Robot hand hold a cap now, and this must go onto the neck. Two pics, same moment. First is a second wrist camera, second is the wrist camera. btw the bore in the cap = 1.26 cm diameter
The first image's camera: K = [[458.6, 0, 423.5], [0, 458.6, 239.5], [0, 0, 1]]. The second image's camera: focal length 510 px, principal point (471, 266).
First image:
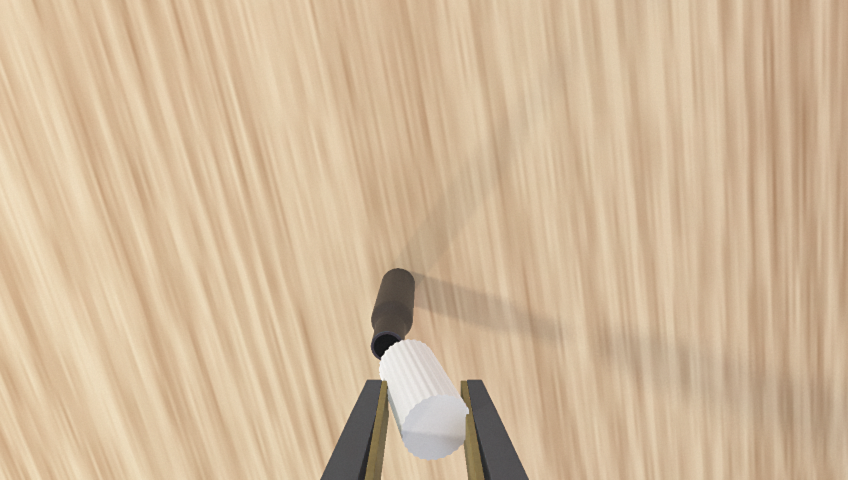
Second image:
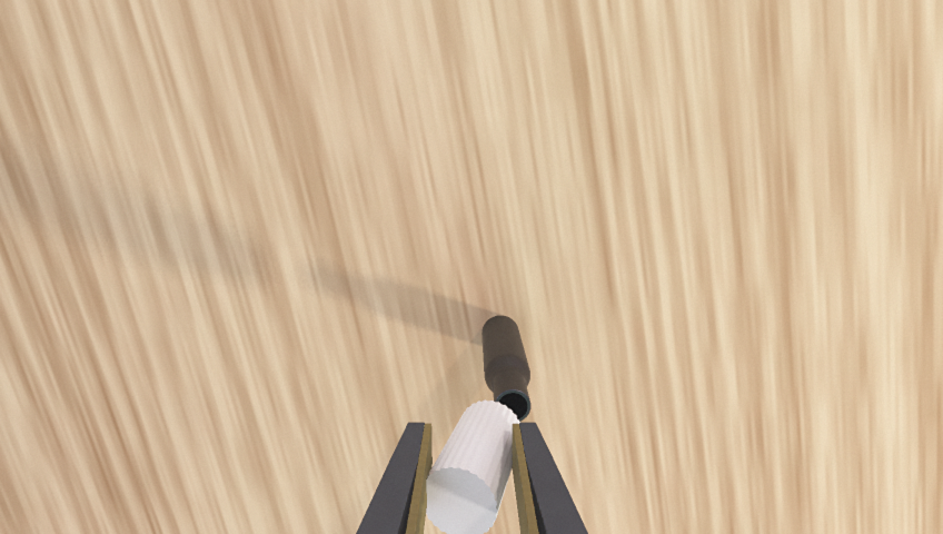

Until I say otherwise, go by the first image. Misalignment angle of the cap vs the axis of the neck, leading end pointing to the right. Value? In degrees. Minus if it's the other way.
-15
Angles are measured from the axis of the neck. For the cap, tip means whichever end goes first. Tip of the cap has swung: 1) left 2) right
1
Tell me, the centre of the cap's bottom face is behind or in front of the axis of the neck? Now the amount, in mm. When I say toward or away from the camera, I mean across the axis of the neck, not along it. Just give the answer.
0.9 mm in front
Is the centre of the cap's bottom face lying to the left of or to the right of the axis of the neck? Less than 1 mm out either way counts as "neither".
right
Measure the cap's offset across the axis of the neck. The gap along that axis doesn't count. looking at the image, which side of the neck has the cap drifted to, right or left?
right
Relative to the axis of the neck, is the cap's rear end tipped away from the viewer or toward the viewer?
toward
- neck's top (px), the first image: (387, 346)
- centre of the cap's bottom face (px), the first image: (407, 365)
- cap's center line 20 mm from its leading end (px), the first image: (424, 401)
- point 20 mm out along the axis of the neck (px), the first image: (381, 377)
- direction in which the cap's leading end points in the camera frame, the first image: [-0.26, -0.20, 0.94]
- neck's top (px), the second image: (512, 406)
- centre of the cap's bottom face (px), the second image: (490, 429)
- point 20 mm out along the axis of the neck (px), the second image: (518, 443)
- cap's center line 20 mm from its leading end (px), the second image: (471, 472)
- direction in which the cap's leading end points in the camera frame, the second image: [0.26, -0.20, 0.94]
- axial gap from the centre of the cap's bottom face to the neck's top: 13.0 mm
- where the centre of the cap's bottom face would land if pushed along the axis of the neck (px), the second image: (489, 406)
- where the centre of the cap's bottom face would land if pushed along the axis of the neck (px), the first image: (408, 346)
